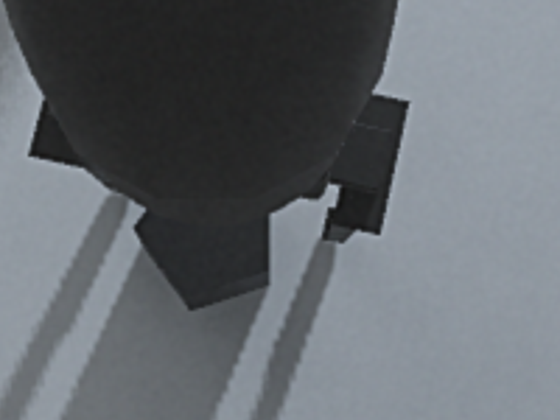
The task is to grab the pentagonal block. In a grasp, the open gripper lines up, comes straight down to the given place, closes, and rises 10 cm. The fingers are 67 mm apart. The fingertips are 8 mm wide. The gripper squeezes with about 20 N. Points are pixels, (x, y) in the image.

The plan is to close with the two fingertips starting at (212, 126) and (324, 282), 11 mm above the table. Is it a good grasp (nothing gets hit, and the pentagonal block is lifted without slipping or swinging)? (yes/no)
no
